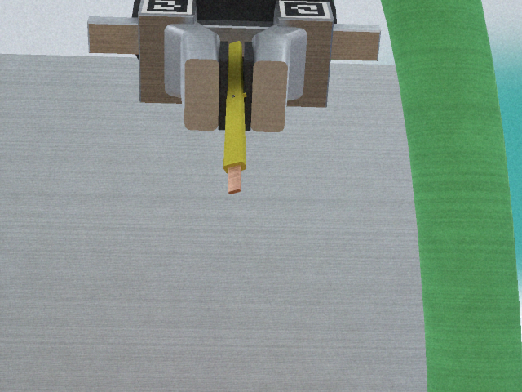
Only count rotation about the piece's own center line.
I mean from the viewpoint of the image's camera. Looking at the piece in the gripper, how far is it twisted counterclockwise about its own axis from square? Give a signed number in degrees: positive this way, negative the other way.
23.2

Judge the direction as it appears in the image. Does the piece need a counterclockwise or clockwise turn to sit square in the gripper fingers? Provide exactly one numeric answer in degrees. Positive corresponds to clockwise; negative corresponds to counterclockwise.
23.2

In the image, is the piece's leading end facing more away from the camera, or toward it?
Toward
